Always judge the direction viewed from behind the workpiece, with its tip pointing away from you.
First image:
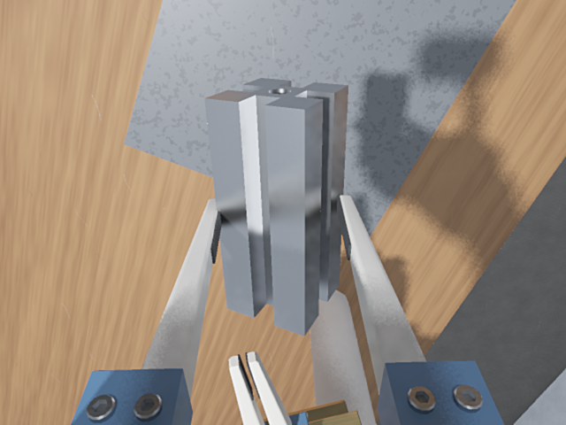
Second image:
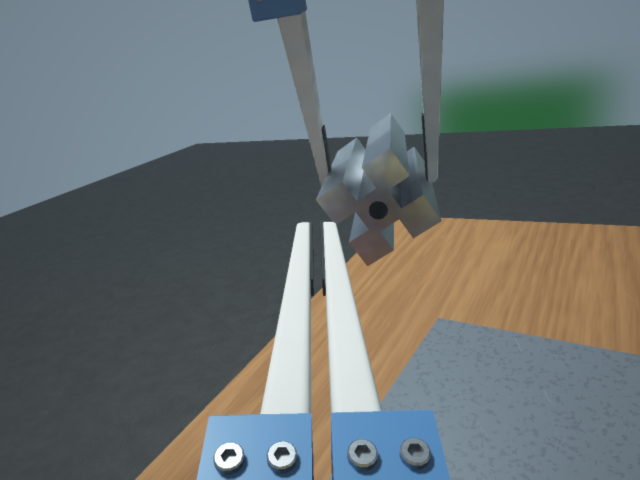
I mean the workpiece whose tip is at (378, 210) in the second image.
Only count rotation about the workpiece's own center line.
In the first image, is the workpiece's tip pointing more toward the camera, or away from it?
Away
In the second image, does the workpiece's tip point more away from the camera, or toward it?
Toward
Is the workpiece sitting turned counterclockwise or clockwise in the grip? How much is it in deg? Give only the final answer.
Clockwise, 29.0°
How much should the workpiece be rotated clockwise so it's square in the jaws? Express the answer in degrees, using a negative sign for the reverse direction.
-29.0
